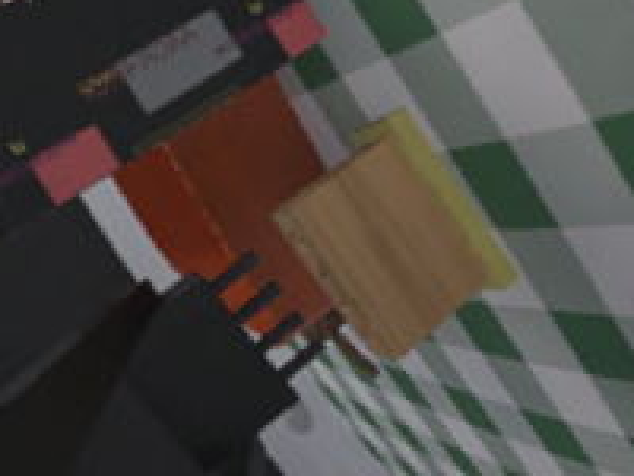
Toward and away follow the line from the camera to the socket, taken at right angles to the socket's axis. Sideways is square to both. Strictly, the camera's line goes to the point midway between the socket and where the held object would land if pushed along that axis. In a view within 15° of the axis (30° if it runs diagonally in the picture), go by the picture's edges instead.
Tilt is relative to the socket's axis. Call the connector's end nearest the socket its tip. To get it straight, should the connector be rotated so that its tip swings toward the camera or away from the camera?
Away from the camera
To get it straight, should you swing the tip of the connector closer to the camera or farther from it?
farther
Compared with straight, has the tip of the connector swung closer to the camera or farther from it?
closer
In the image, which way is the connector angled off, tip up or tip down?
Tip up
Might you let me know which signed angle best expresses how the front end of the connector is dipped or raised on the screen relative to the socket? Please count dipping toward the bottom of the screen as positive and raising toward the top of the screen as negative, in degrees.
-3°
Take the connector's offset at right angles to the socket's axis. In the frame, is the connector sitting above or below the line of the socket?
Above
